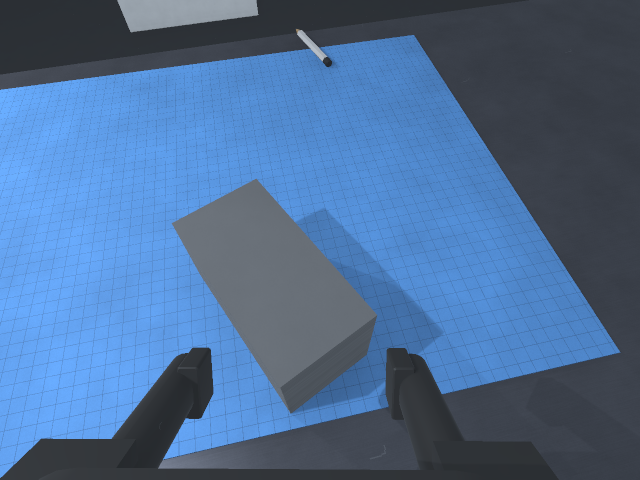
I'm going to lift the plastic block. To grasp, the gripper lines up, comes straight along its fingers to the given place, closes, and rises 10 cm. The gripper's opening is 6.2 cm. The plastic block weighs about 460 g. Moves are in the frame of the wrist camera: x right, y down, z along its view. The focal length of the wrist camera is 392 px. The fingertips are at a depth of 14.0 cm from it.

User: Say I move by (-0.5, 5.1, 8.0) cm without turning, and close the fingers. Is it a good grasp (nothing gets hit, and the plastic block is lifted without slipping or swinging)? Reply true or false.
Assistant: false

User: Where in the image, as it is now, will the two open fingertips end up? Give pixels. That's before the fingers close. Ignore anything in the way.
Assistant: (242, 413) and (353, 414)

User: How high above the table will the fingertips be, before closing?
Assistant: 2.5 cm
